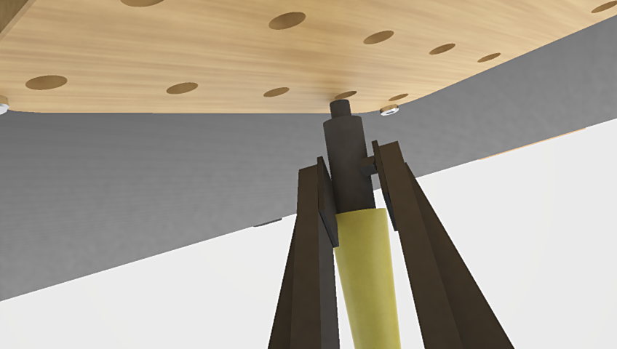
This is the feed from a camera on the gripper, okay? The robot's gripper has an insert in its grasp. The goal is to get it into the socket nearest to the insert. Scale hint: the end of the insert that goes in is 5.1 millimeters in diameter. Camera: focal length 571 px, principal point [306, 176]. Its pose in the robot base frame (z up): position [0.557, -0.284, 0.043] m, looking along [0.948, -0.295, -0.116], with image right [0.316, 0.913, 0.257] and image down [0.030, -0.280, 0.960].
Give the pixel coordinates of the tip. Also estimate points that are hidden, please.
[339, 102]

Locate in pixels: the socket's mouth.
[345, 95]

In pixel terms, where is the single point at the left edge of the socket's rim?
[334, 98]

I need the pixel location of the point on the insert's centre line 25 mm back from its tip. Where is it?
[354, 199]

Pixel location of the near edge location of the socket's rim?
[344, 92]

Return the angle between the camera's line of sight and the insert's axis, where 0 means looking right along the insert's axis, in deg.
74

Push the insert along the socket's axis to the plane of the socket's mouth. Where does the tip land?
[338, 100]

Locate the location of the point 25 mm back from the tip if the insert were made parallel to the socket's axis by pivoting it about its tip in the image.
[365, 197]

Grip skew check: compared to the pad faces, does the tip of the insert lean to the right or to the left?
right

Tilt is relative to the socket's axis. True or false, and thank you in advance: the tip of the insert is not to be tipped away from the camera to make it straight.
True

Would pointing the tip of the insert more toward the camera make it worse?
No

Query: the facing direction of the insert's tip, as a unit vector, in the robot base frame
[0.07, 0.10, -0.99]

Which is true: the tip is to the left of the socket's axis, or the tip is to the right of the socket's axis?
left

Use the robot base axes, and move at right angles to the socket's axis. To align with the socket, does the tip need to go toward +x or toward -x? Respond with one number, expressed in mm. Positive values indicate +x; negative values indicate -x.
-3.1

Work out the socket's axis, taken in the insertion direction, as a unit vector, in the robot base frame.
[0.00, 0.00, -1.00]

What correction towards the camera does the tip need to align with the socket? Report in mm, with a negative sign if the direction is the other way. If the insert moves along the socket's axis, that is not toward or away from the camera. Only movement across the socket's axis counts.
3.6

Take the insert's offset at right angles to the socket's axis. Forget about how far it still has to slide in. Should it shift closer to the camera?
Yes

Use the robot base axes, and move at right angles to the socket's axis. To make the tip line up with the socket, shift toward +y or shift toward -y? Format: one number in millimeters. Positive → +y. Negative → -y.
2.7

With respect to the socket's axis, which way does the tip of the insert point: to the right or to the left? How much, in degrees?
6 deg right
